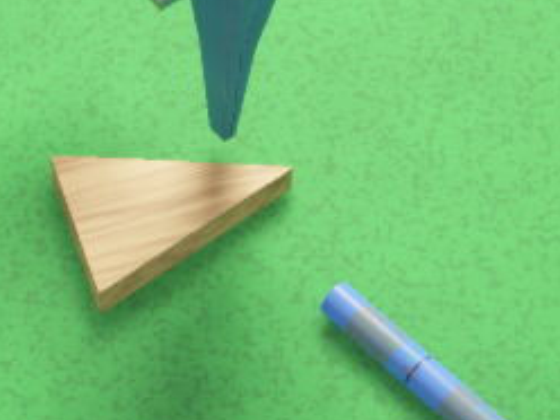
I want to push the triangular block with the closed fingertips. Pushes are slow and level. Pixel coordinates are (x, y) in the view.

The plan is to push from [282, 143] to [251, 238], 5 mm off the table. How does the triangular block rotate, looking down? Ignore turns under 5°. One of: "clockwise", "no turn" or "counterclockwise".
clockwise
